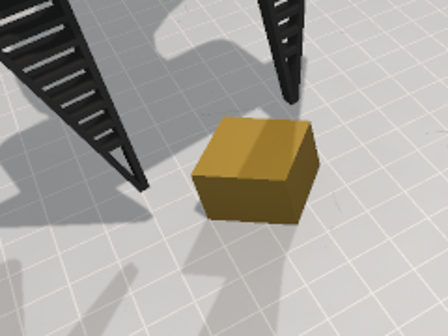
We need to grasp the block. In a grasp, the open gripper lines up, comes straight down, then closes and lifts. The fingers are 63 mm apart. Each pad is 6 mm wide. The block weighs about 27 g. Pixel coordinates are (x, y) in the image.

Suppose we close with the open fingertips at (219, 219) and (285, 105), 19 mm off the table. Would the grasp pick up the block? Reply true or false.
true
